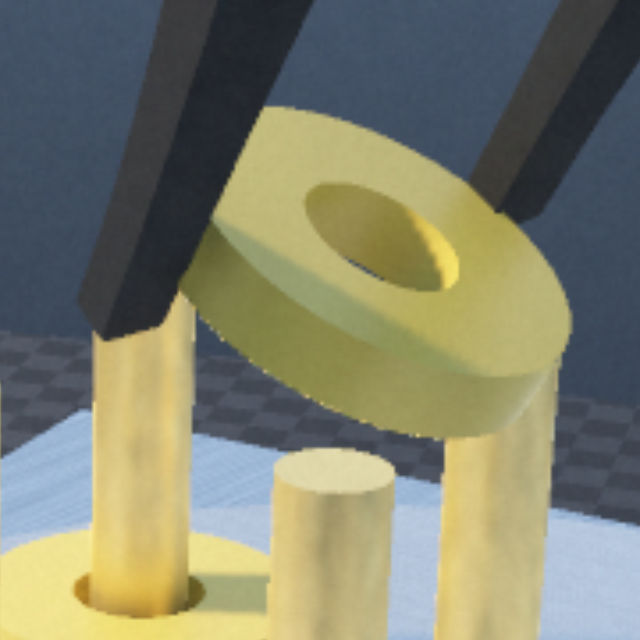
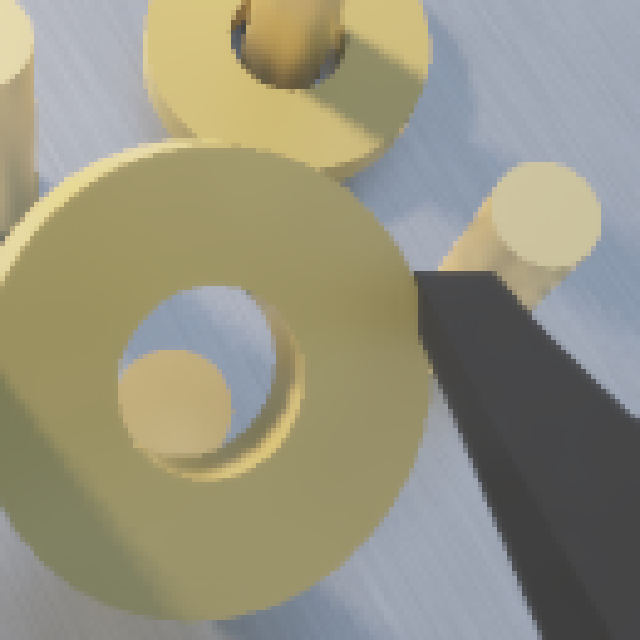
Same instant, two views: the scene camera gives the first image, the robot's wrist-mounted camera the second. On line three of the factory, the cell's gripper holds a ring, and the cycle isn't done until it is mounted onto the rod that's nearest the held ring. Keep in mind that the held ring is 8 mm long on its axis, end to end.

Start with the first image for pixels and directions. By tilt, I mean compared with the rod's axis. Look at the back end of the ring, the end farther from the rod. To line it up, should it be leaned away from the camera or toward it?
Away
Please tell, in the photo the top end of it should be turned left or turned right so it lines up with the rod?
left
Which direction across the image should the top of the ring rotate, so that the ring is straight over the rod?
Left
